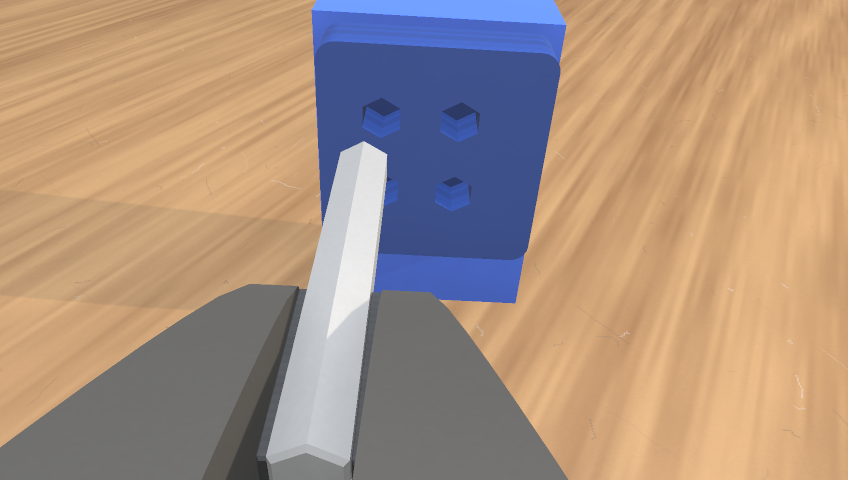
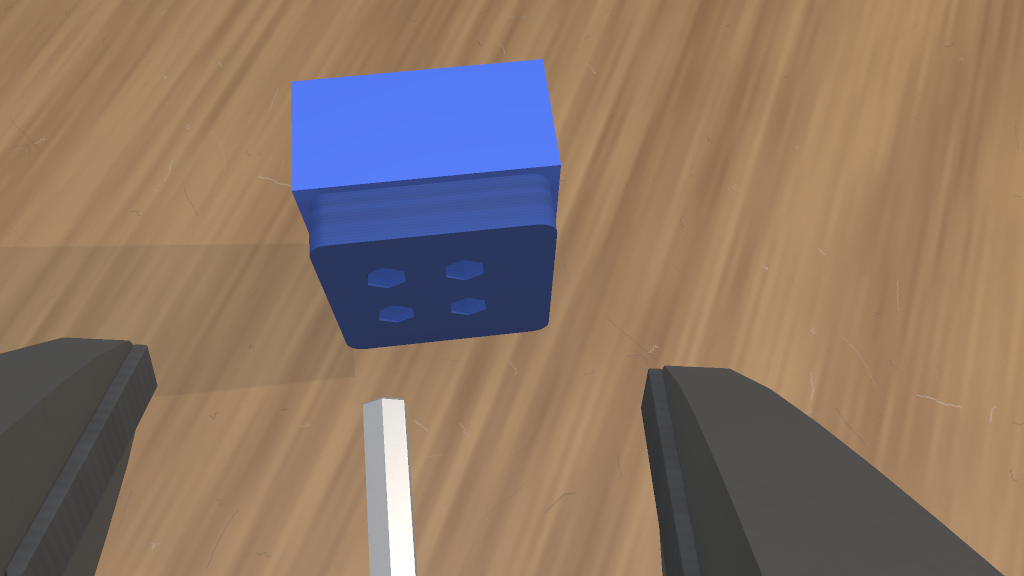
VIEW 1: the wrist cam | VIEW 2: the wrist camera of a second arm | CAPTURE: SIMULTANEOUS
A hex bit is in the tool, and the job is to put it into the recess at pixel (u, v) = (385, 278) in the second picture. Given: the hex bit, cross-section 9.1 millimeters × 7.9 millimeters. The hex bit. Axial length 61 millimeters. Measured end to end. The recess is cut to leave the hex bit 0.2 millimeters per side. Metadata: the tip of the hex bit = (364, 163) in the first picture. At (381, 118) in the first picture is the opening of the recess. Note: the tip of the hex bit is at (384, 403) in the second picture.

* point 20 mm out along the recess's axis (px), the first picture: (374, 163)
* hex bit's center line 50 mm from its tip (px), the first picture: (324, 386)
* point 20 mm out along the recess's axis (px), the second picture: (390, 363)
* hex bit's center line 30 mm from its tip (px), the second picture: (393, 562)
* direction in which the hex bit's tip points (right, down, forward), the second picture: [-0.12, -0.89, 0.45]
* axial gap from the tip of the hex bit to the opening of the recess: 31 mm
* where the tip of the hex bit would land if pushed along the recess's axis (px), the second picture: (377, 265)
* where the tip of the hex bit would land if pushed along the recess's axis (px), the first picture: (377, 92)
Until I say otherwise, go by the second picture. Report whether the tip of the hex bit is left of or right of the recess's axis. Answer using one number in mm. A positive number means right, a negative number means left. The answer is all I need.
-2
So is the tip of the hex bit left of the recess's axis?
yes
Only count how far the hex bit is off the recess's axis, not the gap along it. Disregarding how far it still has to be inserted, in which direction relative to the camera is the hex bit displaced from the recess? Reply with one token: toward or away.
toward
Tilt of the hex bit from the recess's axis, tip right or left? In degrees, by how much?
0°
